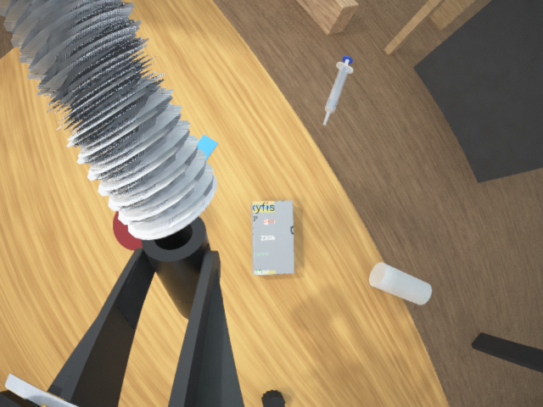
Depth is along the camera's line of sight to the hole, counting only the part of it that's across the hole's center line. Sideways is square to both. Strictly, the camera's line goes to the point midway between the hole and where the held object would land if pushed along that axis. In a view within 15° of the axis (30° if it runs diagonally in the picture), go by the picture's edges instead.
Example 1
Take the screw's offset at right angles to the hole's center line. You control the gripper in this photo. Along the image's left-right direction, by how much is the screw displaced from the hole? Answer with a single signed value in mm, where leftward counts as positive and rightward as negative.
-2.2 mm
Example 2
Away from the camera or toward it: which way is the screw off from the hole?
toward
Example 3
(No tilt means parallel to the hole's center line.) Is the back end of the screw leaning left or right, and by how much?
Left, 14.8°
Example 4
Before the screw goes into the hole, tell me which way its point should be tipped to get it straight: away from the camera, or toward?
Away
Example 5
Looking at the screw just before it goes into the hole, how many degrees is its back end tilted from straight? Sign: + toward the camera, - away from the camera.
-12.1°
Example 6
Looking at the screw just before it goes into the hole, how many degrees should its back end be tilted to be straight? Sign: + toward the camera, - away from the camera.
+12.1°
